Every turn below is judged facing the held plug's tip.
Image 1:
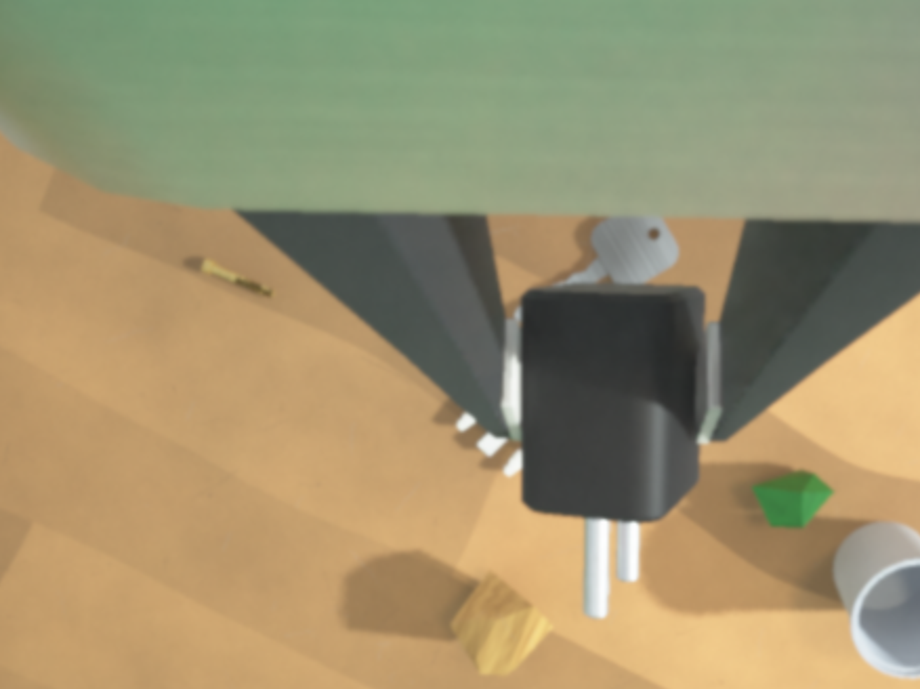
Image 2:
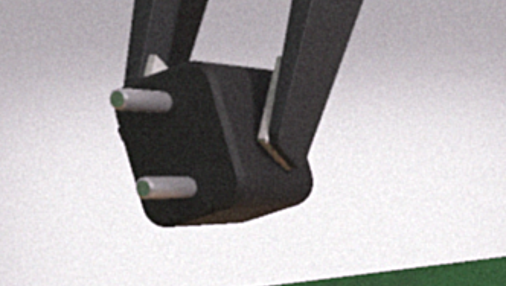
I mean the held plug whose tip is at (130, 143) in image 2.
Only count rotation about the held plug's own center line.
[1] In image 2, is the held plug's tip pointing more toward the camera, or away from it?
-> Toward
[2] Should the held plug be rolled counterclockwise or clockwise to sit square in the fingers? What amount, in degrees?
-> Clockwise, 18°
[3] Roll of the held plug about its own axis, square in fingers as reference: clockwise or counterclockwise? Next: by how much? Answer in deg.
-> Counterclockwise, 18°
